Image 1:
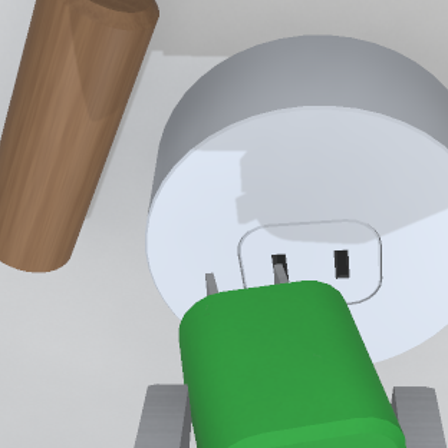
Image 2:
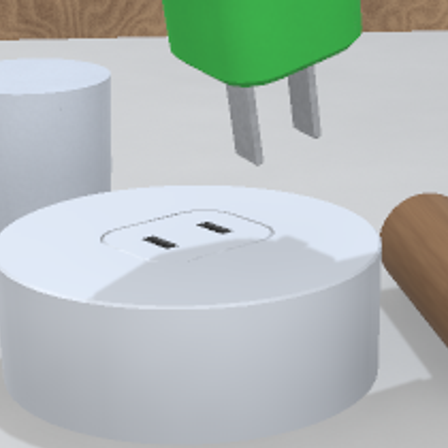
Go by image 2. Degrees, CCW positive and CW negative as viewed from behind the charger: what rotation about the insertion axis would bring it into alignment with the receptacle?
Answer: 6°

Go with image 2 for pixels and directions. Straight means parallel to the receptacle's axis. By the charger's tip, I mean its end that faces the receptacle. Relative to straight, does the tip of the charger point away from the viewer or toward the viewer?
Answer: away

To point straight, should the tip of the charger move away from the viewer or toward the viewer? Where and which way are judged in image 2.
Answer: toward

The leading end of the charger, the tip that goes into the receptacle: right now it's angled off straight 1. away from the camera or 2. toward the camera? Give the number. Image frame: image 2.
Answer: 1

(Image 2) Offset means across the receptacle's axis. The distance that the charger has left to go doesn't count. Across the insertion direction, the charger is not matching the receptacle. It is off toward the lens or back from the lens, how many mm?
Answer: Toward the lens, 1.8 mm.

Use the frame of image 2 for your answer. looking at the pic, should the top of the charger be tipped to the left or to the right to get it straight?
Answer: right

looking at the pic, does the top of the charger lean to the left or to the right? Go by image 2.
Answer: left

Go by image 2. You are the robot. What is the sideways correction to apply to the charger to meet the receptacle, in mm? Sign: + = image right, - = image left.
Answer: -16.6 mm
